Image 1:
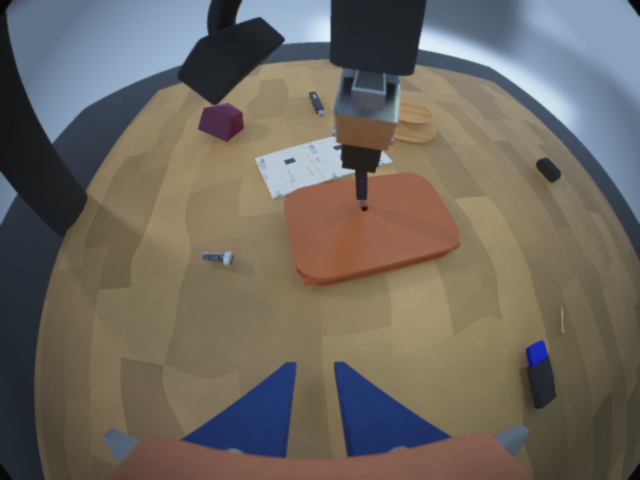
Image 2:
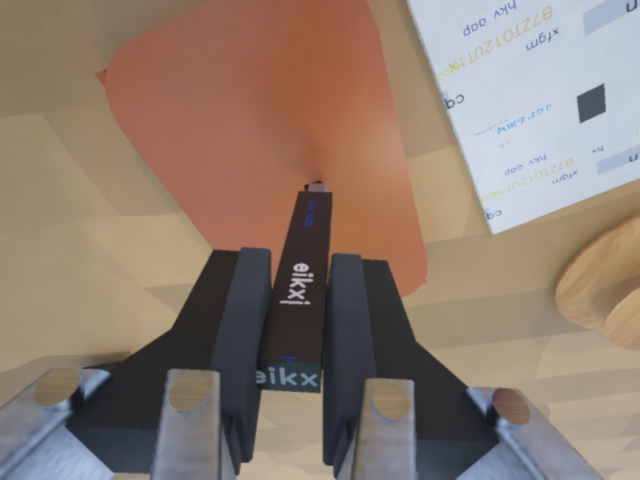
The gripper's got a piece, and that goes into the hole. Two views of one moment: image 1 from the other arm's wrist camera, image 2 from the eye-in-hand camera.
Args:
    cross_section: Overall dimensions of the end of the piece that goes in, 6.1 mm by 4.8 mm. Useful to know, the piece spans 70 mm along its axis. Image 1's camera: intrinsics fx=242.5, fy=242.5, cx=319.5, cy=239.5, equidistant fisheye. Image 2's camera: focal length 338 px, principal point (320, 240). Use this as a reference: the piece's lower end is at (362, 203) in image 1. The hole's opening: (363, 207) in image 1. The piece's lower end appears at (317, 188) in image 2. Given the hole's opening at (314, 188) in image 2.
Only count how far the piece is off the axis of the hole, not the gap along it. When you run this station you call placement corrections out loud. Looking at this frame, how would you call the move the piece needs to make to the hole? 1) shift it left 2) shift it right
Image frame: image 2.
1

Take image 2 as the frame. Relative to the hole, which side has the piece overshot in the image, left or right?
Right

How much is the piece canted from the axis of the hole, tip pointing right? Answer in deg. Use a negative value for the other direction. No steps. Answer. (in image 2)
+3

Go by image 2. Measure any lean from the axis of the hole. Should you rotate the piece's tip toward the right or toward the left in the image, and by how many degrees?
Toward the left, 3°
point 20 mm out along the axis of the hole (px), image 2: (312, 225)

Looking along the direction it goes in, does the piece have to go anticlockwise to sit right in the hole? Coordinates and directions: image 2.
Yes

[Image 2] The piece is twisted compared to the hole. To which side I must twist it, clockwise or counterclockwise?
Counterclockwise
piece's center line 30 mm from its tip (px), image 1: (361, 173)
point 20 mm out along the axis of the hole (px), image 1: (367, 188)
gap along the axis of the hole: 2.7 mm

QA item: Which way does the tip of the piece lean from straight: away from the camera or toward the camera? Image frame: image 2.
The tip leans 8° away from the camera.
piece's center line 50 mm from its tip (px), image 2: (301, 290)

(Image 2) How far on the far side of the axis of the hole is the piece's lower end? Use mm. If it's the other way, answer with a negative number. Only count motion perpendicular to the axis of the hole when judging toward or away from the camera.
-1.7
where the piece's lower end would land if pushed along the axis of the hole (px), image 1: (361, 206)
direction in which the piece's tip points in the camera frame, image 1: [0.15, 0.50, 0.85]
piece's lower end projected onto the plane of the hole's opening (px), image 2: (318, 183)
